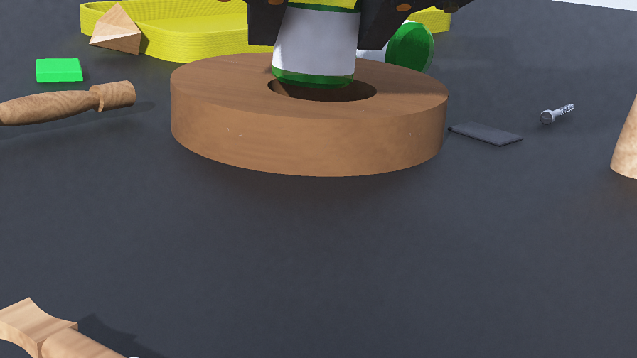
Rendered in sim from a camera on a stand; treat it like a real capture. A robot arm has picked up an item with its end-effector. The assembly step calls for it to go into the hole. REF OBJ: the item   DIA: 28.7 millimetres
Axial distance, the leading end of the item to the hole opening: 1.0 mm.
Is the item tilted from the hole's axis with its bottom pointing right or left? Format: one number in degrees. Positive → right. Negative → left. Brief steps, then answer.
Bottom at (311, 81)
20 mm back along its center line: (317, 24)
If it were straight, that would be at (315, 24)
The difference has a component of 2.3 px right
At about 2.91 px/mm, that's 2.3 / 2.91 = 0.8 mm
Its rear end leans asin(0.8 / 20) = 2° that way, so its bottom points left
Answer: -2
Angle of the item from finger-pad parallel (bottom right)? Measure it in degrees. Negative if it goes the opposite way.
-2
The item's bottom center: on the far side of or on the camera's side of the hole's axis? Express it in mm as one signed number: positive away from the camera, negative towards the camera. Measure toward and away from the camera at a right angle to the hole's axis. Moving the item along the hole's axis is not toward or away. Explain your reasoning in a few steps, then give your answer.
Bottom at (311, 81), hole at (322, 87)
Gap along the axis ≈ 1.0 mm
Pushed straight in, it lands at (311, 84)
Its miss has a component of 2.4 px away from the camera
Scale that way ≈ 0.68 px/mm
Offset = 2.4 / 0.68 = 3.5 mm
Answer: 3.5
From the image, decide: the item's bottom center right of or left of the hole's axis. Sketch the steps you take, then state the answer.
Bottom at (311, 81), hole at (322, 87)
Gap along the axis ≈ 1.0 mm
Pushed straight in, it lands at (311, 84)
Its miss has a component of 10.7 px left
Scale that way ≈ 2.85 px/mm
Offset = 10.7 / 2.85 = 3.8 mm
Answer: Left
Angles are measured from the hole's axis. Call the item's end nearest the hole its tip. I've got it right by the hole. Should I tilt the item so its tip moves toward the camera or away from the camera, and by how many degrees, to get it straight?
Tip away from the camera, 4°
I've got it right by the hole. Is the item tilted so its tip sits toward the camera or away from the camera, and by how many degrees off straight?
Tip toward the camera, 4°
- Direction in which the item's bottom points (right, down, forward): [-0.10, 0.95, 0.30]
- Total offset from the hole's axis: 5.2 mm
